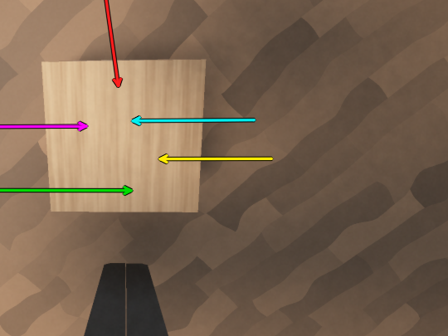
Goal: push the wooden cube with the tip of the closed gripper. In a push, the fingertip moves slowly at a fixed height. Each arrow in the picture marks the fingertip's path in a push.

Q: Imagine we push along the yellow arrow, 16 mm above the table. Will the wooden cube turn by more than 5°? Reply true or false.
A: true
